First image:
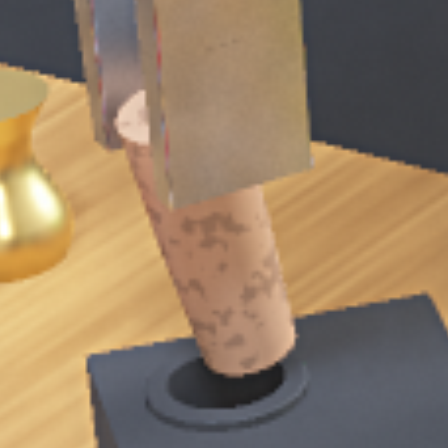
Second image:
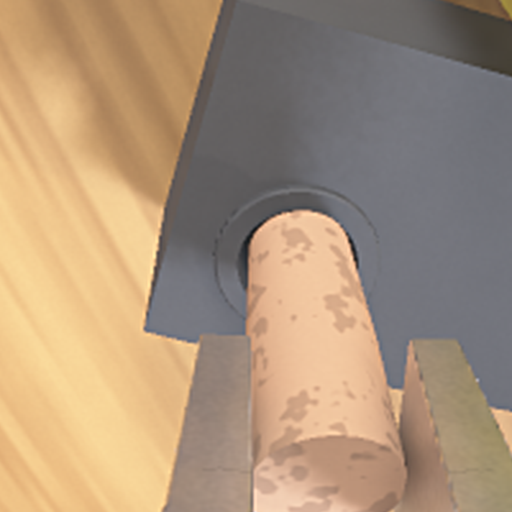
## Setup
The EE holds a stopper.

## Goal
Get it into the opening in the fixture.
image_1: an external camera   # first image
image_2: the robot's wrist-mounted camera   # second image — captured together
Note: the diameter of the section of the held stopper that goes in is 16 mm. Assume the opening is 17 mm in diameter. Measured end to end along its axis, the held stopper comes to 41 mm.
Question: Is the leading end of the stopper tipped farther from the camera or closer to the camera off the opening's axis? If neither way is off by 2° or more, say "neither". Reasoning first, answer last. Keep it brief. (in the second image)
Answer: Leading end at [299, 251]
30 mm back along its center line: [318, 413]
If it were straight, that would be at [311, 374]
The difference has a component of 42.7 px farther from the camera
At about 7.28 px/mm, that's 42.7 / 7.28 = 5.9 mm
Its tail end leans asin(5.9 / 30) = 11° that way, so its leading end points closer to the camera
Answer: Closer
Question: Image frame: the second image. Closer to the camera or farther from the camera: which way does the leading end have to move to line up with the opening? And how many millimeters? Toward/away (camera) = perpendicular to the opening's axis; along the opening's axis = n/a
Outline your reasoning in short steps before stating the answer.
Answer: The second image: leading end at [299, 251], opening at [297, 265]
The first image: leading end at [249, 345], opening at [225, 380]
Let g be the gap along the axis, d the offset away from the second image's camera, and s the offset to the right in the second image
s ≈ 0.4 mm
In the second image it looks -1.9 mm out along the axis: 0.47 g + 0.88 d = -1.9
In the first image it looks 4.5 mm out along the axis: 0.88 g - 0.23 d - 0.41 s = 4.5
Solving: g = 4.2 mm, d = -4.4 mm
Answer: 4.4 mm farther
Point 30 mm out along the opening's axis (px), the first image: [204, 190]
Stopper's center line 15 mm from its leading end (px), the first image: [223, 260]
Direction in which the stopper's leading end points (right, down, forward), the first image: [0.24, 0.87, 0.44]
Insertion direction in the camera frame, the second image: [-0.03, -0.30, 0.95]
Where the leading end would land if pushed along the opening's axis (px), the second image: [297, 238]
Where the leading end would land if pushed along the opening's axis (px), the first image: [252, 370]
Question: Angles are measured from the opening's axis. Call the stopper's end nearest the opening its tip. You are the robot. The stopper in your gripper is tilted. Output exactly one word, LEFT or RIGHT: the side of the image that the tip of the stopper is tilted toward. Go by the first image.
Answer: RIGHT
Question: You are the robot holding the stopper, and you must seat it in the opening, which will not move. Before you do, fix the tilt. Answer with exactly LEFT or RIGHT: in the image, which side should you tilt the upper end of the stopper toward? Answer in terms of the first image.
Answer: RIGHT
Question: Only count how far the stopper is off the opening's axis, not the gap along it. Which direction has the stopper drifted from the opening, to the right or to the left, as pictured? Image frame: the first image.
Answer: It has drifted to the right.
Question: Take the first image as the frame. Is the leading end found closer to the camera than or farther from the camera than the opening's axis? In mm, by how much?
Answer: 1.8 mm farther
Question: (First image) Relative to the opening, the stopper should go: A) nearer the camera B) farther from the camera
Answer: A
